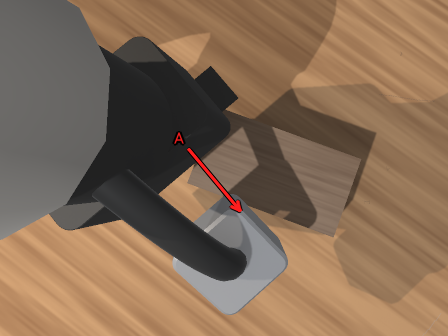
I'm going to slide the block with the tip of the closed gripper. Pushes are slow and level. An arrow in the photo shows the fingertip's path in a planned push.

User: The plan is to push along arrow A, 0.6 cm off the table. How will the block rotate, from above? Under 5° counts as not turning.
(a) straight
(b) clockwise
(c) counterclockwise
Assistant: c
